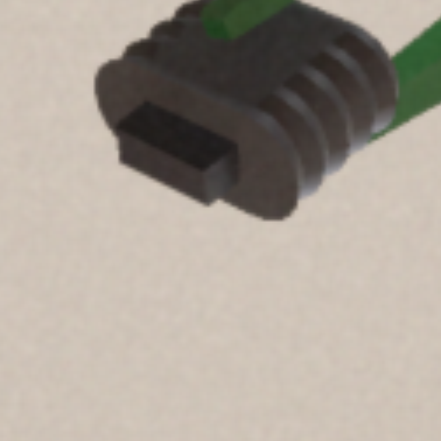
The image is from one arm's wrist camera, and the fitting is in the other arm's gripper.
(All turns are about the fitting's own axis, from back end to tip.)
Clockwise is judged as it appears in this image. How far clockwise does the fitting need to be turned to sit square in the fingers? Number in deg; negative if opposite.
-23
